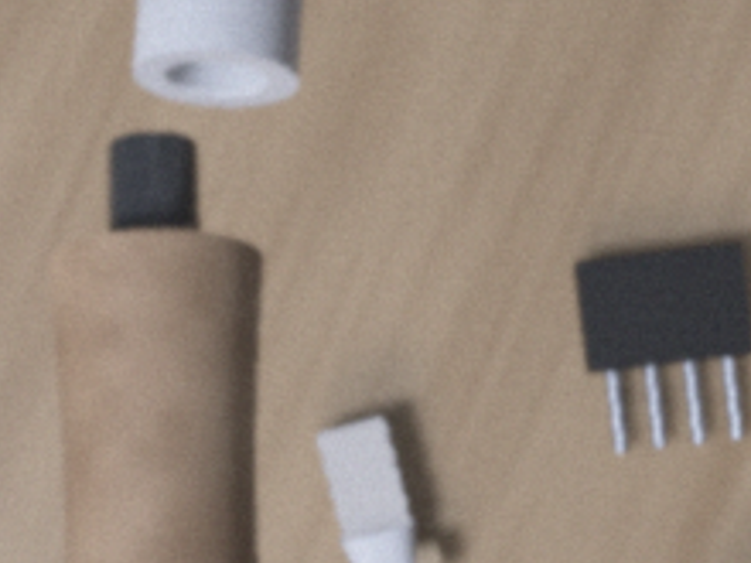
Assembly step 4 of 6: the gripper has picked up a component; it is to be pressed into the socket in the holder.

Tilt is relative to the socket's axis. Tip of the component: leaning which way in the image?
Left
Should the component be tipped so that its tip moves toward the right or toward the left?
Its tip should move toward the right.
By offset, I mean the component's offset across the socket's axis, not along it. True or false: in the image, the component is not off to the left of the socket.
False
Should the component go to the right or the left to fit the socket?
It should go to the right.
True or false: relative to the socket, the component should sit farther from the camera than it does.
False
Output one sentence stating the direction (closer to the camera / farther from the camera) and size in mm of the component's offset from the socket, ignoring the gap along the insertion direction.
The component is 6.7 mm farther from the camera.
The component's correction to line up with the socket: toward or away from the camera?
Toward
